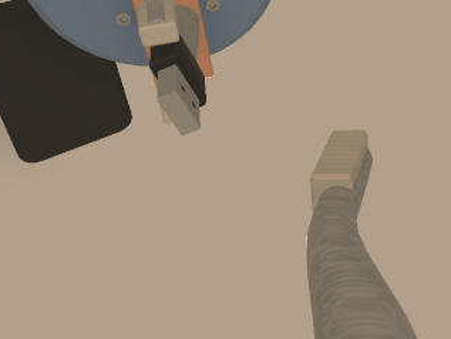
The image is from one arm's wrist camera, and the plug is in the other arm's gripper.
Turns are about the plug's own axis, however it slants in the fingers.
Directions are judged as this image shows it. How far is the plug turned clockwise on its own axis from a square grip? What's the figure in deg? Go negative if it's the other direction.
-15
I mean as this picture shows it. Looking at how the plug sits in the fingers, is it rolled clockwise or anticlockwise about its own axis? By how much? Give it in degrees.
Anticlockwise, 15°
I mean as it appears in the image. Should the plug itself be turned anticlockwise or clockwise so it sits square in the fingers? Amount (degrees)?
Clockwise, 15°
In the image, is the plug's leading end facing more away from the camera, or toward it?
Toward
